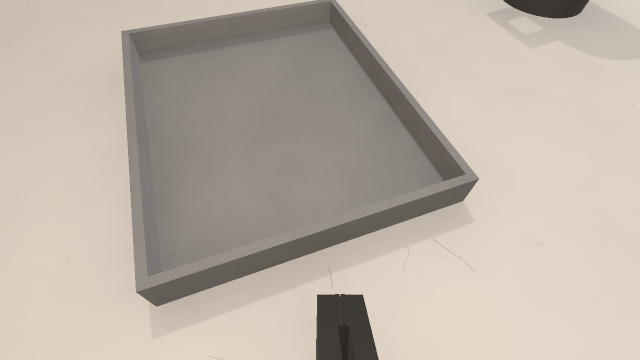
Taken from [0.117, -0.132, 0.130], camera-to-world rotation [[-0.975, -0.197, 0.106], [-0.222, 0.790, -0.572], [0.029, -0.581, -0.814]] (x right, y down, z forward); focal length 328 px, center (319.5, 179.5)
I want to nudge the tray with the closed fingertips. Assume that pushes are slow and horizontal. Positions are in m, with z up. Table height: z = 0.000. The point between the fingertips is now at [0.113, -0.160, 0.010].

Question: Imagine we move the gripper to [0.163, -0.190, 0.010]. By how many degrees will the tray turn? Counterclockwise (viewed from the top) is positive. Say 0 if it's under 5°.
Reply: -12

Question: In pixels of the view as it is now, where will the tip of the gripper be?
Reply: [236, 215]

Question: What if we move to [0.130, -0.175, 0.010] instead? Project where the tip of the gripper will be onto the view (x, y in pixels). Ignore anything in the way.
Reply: [302, 269]

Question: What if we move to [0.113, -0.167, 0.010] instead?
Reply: [342, 299]

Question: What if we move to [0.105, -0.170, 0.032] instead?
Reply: [376, 276]
